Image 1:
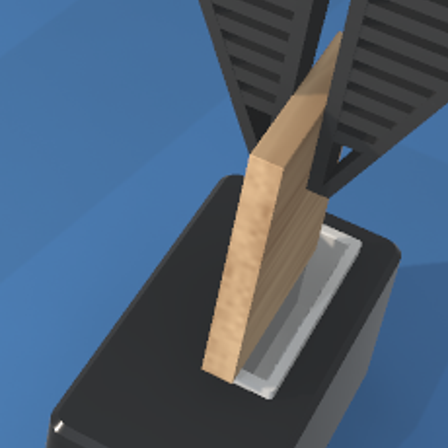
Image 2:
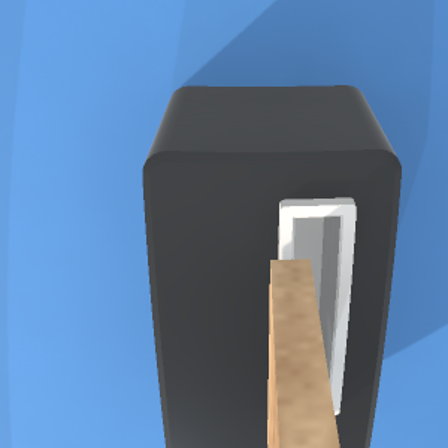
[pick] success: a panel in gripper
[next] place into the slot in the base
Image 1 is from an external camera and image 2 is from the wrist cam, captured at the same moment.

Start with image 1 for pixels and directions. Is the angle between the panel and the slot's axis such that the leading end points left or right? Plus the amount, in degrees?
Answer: 0.0°

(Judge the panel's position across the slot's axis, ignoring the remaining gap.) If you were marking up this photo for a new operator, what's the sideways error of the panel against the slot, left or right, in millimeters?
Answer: Left, 5.6 mm

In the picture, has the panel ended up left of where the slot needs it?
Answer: Yes

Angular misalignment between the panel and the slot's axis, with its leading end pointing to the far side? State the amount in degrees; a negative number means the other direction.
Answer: 0.0

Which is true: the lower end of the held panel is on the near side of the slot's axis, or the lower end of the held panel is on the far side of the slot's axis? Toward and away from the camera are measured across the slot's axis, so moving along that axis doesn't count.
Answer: near side

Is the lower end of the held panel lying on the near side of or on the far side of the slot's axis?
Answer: near side

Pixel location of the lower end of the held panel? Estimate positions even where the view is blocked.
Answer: (260, 307)

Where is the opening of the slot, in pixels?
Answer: (292, 300)

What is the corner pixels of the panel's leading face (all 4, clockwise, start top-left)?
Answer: (287, 237), (315, 250), (231, 384), (201, 369)

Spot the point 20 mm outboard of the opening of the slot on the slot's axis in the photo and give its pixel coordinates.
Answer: (311, 227)

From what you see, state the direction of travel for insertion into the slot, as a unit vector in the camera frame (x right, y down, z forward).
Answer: [-0.07, 0.83, 0.56]

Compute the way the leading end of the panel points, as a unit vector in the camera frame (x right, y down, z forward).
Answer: [-0.07, 0.83, 0.56]

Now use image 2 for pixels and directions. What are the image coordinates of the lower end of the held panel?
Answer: (287, 356)

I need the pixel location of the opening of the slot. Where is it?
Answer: (313, 324)

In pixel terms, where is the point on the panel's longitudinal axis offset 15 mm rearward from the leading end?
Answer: (291, 415)

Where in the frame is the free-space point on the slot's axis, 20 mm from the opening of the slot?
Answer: (324, 404)

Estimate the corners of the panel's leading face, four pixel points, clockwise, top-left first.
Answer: (270, 259), (310, 258), (301, 432), (267, 433)

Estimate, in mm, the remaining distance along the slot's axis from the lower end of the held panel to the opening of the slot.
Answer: 1.1 mm

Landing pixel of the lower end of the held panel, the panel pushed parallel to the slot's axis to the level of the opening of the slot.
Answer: (286, 352)

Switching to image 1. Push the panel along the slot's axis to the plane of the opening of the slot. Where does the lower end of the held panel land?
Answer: (260, 311)
